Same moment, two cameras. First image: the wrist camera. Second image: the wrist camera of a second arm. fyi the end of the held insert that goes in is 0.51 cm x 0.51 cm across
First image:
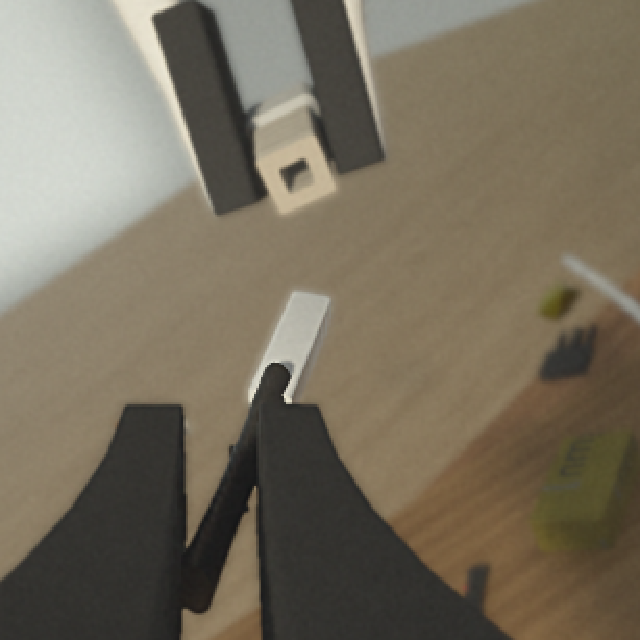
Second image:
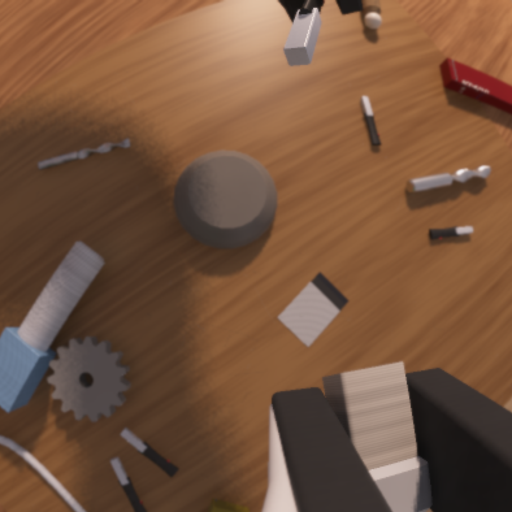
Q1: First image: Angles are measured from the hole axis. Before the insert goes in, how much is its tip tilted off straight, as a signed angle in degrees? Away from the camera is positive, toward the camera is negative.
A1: -6°
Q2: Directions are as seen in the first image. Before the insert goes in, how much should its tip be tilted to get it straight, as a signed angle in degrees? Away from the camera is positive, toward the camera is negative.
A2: +6°
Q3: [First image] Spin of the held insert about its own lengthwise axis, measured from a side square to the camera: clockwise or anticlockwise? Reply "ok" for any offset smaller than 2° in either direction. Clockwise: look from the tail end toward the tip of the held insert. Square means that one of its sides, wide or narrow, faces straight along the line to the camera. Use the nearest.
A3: Anticlockwise
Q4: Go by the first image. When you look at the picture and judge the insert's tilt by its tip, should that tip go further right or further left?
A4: The tip should go further left.
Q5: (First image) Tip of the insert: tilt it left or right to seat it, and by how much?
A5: Left by 20°
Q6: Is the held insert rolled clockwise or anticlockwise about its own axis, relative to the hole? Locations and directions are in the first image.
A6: Clockwise
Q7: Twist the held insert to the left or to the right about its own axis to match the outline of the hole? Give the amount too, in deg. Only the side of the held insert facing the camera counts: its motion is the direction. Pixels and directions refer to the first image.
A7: Left, 26°
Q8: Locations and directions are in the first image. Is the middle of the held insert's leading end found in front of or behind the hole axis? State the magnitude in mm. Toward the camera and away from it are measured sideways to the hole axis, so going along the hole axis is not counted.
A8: In front, 9.3 mm
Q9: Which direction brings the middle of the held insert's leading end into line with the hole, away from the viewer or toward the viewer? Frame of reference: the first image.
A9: Away
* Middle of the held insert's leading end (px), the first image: (311,308)
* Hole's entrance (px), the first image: (297,176)
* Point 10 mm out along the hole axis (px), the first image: (300,198)
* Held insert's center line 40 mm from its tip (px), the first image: (205,559)
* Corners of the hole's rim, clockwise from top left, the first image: (277,169), (304,156), (316,182), (289,195)
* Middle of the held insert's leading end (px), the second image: (297,56)
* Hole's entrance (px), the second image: (360,369)
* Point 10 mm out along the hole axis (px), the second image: (350,314)
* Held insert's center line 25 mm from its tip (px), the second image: (313,5)
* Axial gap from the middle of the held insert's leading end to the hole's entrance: 64.2 mm
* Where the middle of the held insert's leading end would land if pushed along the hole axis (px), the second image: (373,366)
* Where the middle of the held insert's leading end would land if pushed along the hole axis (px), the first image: (284,126)
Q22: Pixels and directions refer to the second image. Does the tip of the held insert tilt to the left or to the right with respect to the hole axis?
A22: Left
